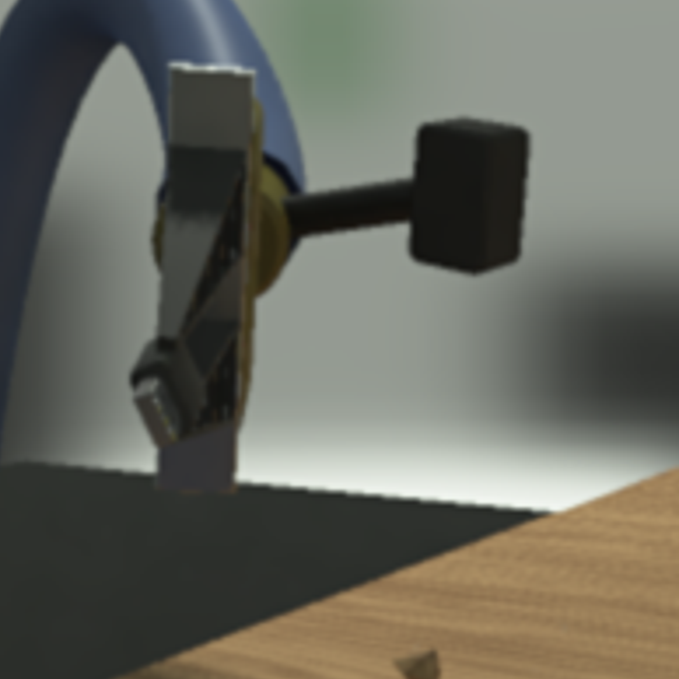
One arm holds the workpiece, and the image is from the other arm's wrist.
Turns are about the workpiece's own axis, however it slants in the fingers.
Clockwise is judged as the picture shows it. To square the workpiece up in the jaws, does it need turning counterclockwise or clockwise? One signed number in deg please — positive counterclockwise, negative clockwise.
-27
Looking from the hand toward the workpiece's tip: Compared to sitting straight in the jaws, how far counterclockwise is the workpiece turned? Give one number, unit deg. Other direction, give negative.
-27
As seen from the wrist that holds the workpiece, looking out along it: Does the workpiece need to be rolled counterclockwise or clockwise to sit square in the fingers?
Counterclockwise
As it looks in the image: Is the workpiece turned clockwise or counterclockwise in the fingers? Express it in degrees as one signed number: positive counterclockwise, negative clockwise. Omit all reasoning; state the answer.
27
